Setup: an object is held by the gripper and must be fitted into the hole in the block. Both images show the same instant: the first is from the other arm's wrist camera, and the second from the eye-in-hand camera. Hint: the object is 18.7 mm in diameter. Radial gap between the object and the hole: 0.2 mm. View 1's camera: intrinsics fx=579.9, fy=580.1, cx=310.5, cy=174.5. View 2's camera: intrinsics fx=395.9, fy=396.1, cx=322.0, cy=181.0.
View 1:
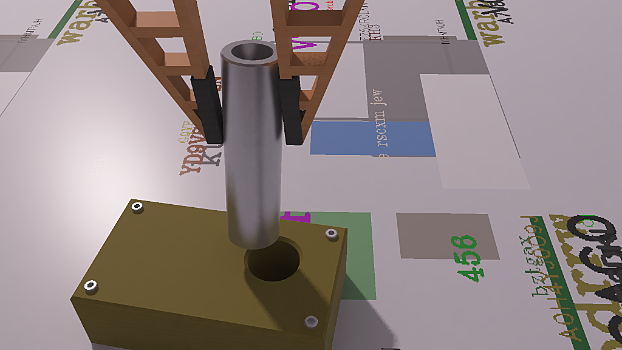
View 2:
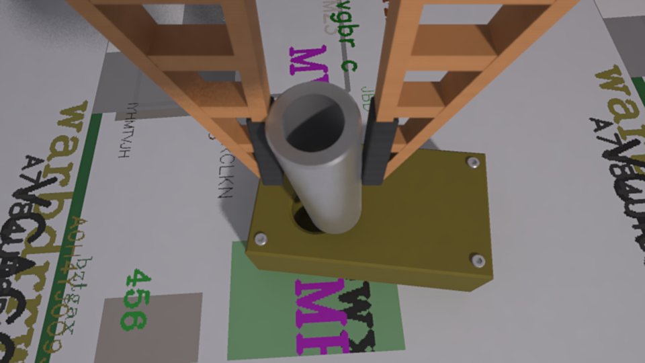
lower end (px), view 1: (253, 231)
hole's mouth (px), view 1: (273, 258)
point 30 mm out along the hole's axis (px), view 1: (268, 199)
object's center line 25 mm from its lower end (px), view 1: (253, 175)
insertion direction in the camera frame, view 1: [0.01, 0.74, 0.67]
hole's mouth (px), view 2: (316, 207)
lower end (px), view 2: (335, 207)
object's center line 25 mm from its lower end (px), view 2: (329, 188)
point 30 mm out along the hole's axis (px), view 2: (311, 172)
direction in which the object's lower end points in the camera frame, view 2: [0.09, 0.30, 0.95]
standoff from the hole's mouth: 9.3 mm
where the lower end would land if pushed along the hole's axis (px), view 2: (335, 216)
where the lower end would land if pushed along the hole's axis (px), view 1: (255, 248)

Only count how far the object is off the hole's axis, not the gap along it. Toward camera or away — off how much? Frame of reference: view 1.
5.4 mm away from the camera.

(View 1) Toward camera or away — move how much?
5.4 mm toward the camera.

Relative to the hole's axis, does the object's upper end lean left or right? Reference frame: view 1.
right

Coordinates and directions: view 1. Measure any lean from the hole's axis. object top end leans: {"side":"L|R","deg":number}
{"side":"R","deg":4.6}

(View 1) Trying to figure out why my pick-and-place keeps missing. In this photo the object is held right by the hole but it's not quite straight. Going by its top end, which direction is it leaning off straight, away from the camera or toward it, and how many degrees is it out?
Away from the camera, 6.4°

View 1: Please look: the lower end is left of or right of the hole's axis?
left

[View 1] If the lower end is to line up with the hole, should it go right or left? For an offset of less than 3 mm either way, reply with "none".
right
